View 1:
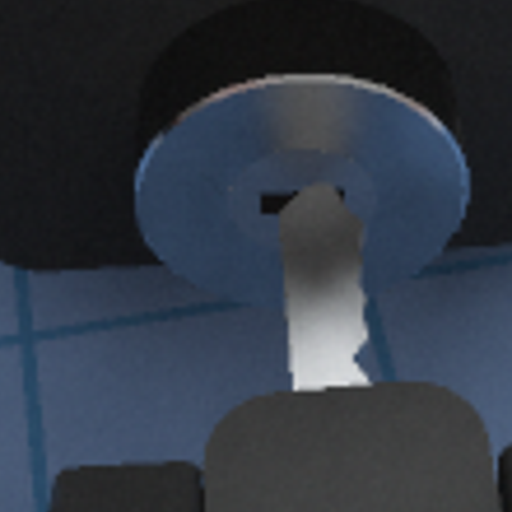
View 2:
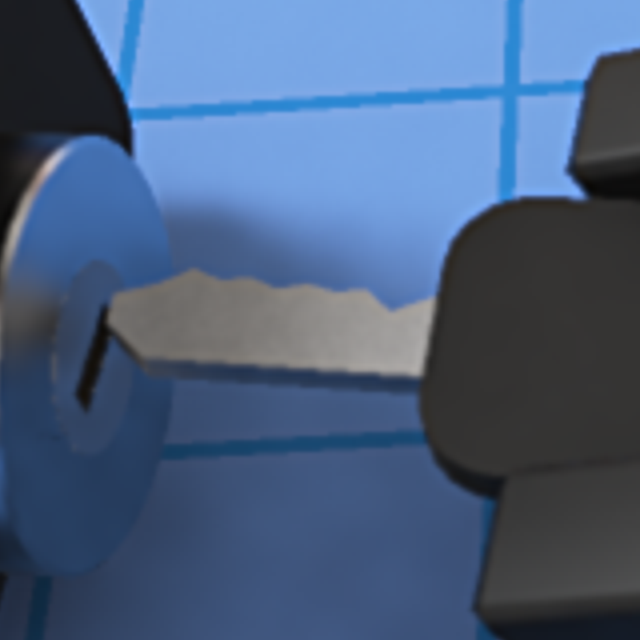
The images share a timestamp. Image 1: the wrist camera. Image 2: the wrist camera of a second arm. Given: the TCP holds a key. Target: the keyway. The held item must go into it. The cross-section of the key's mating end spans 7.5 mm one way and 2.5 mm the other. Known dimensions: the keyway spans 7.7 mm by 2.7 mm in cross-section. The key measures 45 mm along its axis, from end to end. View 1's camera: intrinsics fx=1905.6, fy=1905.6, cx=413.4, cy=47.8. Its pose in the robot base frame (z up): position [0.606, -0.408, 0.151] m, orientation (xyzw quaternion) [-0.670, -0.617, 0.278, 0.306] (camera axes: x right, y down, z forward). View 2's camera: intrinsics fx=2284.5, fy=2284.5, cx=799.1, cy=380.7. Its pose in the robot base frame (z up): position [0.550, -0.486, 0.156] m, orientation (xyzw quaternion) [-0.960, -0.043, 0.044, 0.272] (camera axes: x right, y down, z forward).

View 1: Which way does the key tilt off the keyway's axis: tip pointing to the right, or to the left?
Left

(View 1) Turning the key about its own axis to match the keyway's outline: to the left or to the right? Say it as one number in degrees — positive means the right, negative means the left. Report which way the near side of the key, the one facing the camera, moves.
0

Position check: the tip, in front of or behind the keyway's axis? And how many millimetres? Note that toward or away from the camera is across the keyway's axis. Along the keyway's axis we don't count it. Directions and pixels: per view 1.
2.9 mm in front

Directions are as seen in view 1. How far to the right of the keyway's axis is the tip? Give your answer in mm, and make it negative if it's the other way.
1.5

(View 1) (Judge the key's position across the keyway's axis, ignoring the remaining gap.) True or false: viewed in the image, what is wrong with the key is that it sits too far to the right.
True

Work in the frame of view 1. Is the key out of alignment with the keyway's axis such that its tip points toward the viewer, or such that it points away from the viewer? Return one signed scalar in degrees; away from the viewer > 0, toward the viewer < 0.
-4

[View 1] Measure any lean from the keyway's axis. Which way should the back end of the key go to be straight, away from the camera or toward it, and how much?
Toward the camera, 4 degrees.
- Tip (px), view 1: x=318, y=193
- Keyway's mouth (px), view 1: x=302, y=201
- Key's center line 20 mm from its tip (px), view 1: x=338, y=378
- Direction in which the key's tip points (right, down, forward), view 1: [-0.12, -0.70, 0.70]
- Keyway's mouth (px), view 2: x=95, y=357
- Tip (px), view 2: x=115, y=318
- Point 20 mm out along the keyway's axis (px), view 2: x=376, y=374
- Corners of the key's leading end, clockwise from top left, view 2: x=114, y=294, x=123, y=314, x=115, y=341, x=106, y=321
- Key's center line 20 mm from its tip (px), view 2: x=405, y=336
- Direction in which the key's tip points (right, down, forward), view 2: [-1.00, -0.06, 0.03]
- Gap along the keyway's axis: 2.0 mm
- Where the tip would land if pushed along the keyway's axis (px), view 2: x=86, y=316
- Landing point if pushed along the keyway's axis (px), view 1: x=317, y=177
